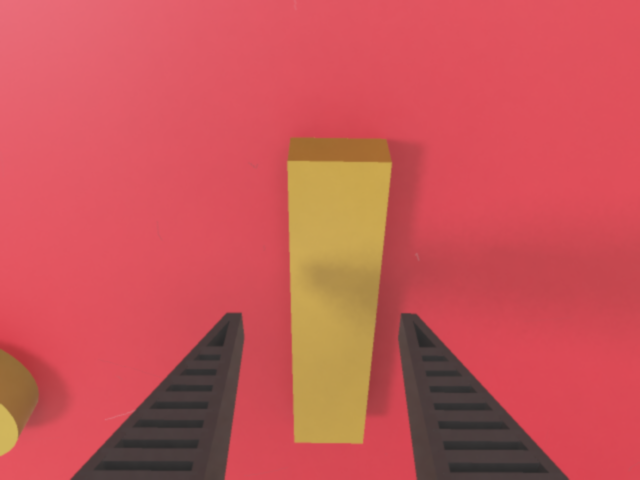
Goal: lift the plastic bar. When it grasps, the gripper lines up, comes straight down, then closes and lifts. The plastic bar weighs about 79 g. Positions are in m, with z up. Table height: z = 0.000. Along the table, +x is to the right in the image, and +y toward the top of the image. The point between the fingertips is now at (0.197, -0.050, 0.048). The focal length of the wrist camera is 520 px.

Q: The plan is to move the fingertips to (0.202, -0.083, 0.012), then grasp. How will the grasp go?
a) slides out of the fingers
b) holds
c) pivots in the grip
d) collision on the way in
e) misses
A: b

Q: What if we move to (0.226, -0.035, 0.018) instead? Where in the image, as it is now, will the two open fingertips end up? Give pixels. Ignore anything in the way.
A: (335, 232) and (477, 232)
